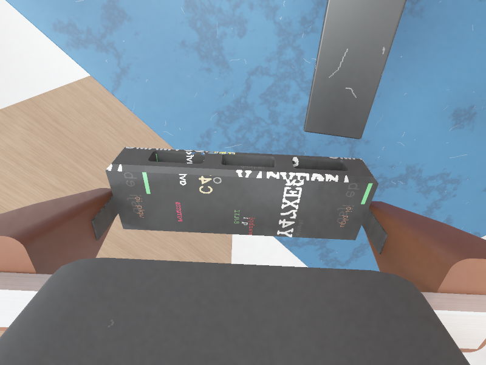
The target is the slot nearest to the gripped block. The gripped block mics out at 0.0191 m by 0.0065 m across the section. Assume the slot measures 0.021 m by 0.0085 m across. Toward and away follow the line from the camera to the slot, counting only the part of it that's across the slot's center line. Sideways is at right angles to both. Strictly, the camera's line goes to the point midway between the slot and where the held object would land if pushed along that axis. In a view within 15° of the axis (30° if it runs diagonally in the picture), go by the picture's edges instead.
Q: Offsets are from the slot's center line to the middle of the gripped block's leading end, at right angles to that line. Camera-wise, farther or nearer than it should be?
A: Nearer
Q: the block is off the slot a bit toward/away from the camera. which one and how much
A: toward, 3.4 mm
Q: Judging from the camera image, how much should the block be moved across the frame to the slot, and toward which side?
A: 1.5 mm toward the left
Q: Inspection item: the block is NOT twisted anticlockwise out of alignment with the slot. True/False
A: True
